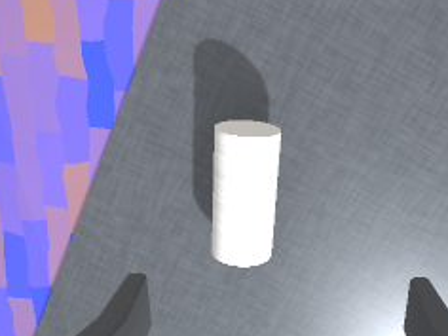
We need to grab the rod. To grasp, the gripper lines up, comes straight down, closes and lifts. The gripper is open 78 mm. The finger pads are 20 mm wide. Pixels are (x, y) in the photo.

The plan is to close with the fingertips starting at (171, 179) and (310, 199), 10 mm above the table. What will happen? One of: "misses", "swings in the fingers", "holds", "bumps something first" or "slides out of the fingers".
holds
